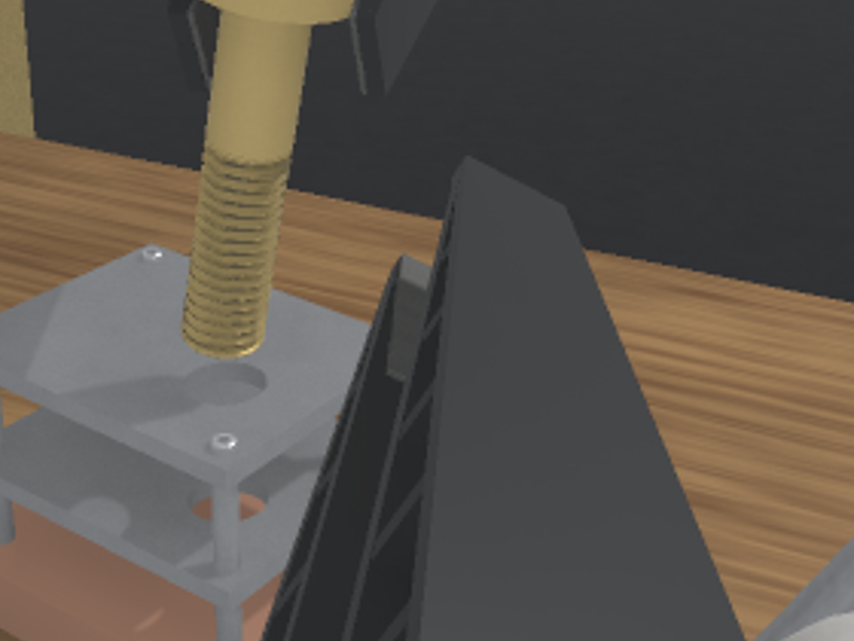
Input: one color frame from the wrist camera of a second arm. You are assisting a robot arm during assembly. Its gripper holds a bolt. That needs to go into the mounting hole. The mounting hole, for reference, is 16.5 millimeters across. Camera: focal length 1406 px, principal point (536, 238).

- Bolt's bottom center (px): (221, 337)
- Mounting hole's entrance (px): (225, 383)
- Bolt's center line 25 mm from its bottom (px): (237, 225)
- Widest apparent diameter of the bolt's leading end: 77 px
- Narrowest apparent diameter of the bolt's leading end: 42 px
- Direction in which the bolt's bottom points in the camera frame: [-0.22, 0.86, 0.46]
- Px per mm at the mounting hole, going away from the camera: 2.6
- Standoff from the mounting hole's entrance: 11.2 mm
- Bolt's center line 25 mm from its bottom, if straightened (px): (218, 219)
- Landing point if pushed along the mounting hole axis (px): (223, 387)
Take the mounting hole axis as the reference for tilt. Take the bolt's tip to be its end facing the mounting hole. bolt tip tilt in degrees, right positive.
-8
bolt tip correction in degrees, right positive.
8
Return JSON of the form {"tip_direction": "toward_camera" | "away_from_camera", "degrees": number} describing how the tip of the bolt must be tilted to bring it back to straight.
{"tip_direction": "toward_camera", "degrees": 5}
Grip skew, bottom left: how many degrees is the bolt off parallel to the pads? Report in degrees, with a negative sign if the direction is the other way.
13
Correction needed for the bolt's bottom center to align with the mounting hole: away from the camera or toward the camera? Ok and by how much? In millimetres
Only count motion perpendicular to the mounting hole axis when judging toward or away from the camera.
1.5 mm away
